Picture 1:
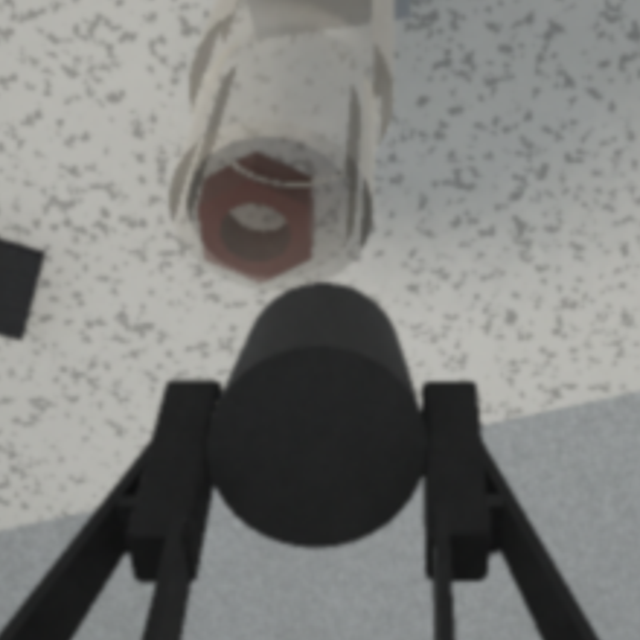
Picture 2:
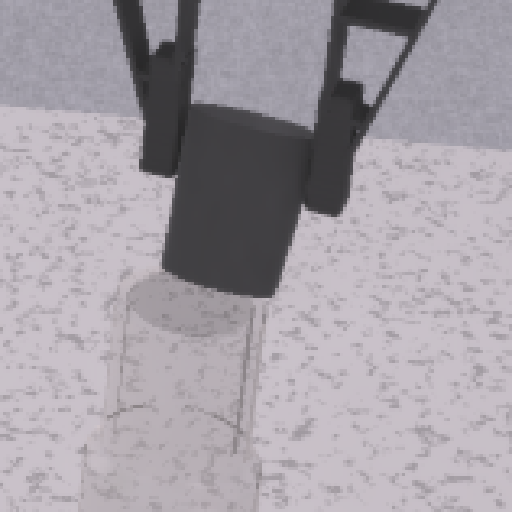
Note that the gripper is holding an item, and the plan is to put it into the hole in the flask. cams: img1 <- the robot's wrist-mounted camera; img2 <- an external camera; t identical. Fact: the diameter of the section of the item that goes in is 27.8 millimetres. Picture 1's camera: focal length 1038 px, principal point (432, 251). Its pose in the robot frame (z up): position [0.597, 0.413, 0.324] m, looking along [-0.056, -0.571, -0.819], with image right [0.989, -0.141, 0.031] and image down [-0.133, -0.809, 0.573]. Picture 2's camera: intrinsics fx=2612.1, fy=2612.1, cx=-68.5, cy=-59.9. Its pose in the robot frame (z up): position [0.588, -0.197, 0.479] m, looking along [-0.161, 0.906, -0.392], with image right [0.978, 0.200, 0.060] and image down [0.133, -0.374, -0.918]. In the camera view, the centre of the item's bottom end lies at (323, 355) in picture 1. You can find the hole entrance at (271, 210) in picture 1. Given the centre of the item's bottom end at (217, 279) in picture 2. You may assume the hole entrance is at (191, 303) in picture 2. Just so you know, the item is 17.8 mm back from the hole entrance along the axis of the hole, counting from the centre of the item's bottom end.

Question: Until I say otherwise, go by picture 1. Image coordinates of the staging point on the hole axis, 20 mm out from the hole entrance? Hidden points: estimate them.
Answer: (259, 280)
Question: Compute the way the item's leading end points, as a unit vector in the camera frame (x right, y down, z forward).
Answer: [-0.08, -0.25, 0.96]
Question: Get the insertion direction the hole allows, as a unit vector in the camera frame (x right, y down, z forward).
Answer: [-0.03, -0.57, 0.82]
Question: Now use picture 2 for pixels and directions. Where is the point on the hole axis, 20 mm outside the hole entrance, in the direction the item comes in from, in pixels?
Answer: (200, 225)
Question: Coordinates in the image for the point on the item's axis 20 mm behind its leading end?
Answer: (239, 191)
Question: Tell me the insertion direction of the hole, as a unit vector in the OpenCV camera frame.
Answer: [-0.06, 0.92, 0.39]
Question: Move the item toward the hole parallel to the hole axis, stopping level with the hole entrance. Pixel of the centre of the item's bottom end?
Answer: (209, 349)
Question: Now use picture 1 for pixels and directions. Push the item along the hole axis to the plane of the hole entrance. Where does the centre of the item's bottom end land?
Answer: (328, 291)
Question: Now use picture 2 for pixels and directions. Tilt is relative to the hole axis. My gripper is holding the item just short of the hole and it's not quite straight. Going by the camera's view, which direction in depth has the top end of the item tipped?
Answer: Away from the camera
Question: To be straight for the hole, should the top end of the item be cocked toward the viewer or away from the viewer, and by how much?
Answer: Toward the viewer, 19°
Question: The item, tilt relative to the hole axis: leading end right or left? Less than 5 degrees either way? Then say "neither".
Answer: Left
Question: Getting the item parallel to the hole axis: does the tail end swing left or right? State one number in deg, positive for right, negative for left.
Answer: -7
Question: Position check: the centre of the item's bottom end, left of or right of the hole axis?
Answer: Right
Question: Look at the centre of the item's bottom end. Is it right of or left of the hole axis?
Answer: Right
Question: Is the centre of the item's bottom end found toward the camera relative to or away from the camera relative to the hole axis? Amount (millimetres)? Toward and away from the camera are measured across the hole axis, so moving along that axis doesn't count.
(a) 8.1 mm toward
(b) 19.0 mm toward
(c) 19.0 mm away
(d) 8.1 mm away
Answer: b
